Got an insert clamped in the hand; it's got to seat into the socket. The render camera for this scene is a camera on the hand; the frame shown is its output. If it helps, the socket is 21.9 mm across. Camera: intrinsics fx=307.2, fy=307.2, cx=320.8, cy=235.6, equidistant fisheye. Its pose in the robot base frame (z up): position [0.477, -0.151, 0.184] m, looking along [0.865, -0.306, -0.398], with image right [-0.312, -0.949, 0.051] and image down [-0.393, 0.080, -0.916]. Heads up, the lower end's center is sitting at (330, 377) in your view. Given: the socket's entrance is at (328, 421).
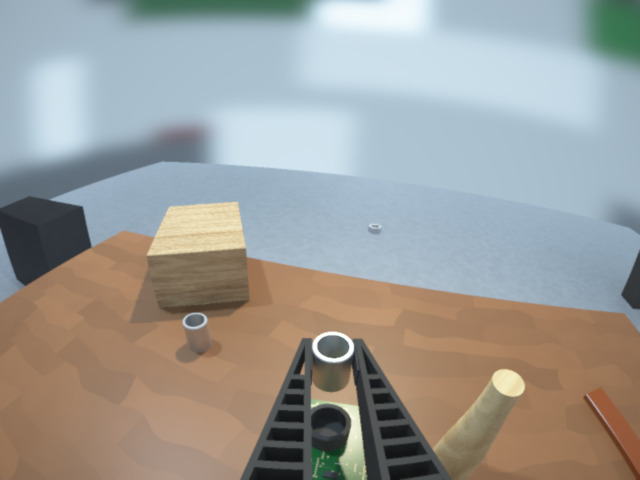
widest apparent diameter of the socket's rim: 36 px
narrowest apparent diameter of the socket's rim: 29 px
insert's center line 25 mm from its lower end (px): (333, 347)
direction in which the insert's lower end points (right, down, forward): [-0.03, 0.89, 0.46]
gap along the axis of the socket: 30.1 mm
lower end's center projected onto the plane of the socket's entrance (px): (327, 406)
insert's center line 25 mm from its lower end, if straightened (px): (334, 345)

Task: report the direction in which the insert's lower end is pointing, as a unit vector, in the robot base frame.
[0.05, -0.04, -1.00]

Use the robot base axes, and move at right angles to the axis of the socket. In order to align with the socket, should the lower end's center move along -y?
no

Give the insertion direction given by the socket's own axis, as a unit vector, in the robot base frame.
[0.00, 0.00, -1.00]

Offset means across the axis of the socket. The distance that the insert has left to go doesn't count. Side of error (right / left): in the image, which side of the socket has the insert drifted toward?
Left

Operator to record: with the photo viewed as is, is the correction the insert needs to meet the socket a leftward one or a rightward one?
Rightward

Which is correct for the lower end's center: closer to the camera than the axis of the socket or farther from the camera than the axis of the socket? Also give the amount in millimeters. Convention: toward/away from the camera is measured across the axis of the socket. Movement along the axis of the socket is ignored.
farther, 11.1 mm

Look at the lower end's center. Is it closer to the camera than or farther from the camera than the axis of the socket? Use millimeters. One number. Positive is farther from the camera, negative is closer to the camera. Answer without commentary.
11.1

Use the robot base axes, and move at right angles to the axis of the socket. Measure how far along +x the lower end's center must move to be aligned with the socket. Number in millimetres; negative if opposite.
-10.8

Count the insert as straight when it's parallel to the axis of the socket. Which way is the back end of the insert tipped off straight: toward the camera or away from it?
The back end is tipped toward the camera.

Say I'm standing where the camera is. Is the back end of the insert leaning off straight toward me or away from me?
Toward

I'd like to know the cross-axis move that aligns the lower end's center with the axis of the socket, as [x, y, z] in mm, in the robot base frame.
[-10.8, 3.0, 0.0]
